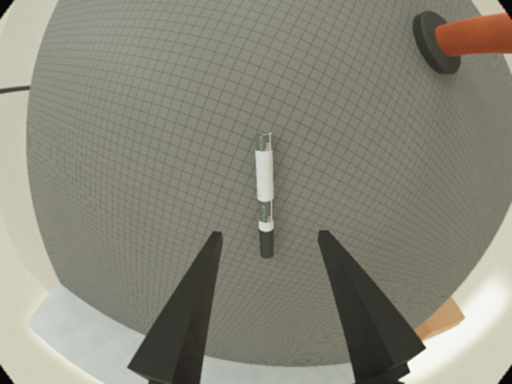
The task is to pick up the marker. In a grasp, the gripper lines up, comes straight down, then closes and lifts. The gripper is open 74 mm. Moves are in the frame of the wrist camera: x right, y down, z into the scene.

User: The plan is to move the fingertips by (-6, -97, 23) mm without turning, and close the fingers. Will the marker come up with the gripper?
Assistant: No.

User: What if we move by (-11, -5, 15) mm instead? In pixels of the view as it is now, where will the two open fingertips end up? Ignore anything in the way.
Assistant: (212, 226) and (300, 226)

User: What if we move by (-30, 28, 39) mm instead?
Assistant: (201, 253) and (274, 254)

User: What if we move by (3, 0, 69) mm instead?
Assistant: (235, 222) and (301, 221)

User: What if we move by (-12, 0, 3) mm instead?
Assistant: (208, 234) and (303, 234)
